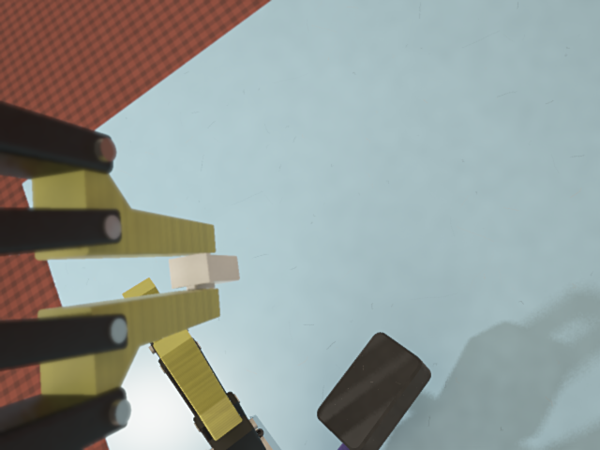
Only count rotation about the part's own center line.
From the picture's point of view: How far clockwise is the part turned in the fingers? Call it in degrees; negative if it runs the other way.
-5

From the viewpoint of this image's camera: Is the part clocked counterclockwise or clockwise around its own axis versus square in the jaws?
counterclockwise

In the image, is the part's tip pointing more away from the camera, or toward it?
away

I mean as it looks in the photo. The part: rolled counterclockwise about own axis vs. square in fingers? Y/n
yes
